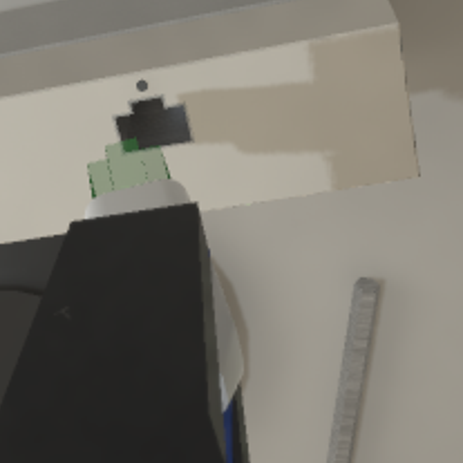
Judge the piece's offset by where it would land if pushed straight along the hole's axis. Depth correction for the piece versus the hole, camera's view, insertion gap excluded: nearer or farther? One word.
farther

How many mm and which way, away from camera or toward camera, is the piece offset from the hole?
1 mm toward the camera.

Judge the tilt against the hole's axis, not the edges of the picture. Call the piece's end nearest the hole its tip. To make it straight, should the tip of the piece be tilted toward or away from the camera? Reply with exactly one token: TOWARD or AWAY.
TOWARD

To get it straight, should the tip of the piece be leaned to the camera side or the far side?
Lean it 5° to the camera side.

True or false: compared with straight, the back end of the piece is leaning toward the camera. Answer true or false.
true

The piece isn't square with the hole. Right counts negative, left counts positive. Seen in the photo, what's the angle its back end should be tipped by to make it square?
10°

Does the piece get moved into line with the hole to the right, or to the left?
right

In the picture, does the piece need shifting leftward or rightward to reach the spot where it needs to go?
It needs shifting rightward.

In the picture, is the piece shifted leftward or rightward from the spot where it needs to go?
It's shifted leftward.
